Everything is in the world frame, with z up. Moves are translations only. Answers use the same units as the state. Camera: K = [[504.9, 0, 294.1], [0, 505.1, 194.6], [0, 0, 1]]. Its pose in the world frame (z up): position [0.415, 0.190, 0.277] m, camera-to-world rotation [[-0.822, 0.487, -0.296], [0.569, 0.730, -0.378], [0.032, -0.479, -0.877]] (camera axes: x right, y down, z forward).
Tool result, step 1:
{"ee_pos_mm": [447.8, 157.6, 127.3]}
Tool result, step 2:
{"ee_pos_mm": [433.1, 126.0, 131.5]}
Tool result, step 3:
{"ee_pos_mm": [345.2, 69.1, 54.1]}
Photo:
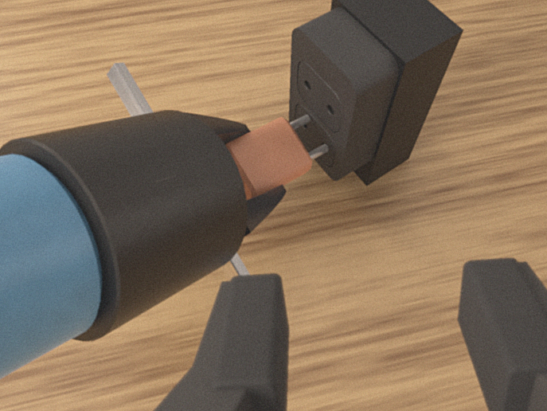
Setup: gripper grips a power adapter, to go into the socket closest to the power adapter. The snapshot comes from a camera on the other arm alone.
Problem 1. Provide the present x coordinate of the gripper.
345.2 mm

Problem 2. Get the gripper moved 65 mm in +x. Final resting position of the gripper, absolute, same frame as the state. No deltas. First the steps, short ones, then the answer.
Now at [345.2, 69.1, 54.1]
Move by [65.0, 0.0, 0.0]
x: 345.2 + 65.0 = 410.2
y: 69.1 + 0.0 = 69.1
z: 54.1 + 0.0 = 54.1
Answer: [410.2, 69.1, 54.1]

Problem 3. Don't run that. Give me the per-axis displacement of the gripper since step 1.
[-102.6, -88.5, -73.2]
